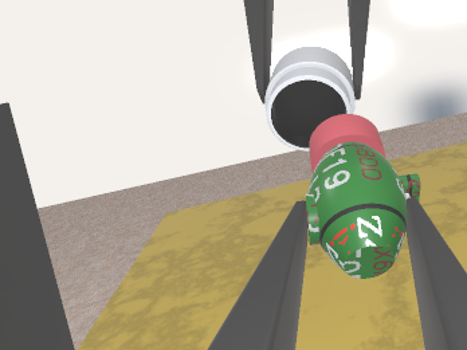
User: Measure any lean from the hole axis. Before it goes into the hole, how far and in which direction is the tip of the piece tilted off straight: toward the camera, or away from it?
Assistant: 11° toward the camera
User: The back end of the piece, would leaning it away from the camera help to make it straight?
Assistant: No
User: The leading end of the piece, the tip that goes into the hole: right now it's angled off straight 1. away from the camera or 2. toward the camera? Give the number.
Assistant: 2
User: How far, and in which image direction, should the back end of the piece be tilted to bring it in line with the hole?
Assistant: 7° to the left
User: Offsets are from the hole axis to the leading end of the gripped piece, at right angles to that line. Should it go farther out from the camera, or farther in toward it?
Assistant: Farther in toward the camera, 4.5 mm.
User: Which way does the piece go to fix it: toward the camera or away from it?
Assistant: Toward the camera, 4.5 mm.
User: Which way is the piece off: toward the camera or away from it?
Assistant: Away from the camera, 4.5 mm.
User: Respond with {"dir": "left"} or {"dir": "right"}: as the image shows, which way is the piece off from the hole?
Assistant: {"dir": "right"}
